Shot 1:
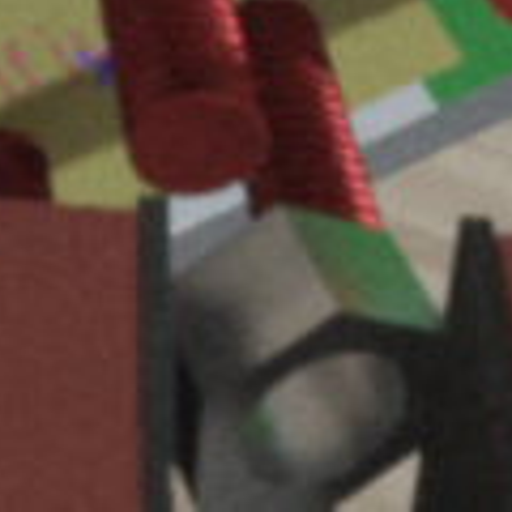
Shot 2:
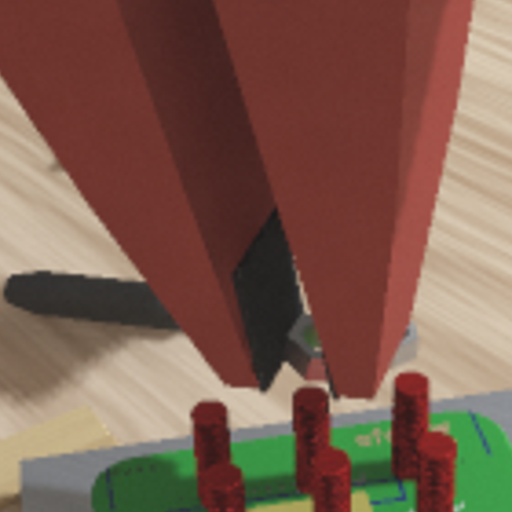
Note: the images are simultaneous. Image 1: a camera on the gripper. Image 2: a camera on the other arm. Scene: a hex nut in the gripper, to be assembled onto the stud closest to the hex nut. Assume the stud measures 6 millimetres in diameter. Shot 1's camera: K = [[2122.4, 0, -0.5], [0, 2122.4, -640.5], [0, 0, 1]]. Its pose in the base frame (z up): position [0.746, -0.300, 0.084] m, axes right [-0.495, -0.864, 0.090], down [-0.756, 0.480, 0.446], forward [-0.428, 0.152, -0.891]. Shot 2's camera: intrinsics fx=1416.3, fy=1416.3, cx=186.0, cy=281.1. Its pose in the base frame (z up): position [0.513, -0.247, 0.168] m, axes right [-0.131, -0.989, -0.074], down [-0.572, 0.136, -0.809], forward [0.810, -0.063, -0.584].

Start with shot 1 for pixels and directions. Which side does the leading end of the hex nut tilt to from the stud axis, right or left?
left
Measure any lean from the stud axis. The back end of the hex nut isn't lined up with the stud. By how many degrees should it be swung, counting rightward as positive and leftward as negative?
-13°
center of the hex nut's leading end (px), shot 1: (264, 308)
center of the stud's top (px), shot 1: (198, 150)
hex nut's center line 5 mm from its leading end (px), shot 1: (322, 419)
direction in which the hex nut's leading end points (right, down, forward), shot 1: [-0.31, -0.41, 0.86]
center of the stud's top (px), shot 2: (310, 396)
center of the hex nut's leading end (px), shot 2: (316, 361)
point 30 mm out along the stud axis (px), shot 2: (306, 238)
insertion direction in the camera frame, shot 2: [0.07, 0.81, 0.58]
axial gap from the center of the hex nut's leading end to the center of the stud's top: 8 mm
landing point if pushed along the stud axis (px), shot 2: (317, 398)
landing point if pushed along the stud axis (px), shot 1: (226, 152)
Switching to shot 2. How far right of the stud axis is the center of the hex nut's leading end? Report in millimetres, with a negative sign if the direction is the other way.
1
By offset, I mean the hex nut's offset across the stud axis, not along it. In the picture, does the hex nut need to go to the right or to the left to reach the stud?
It needs to go to the left.
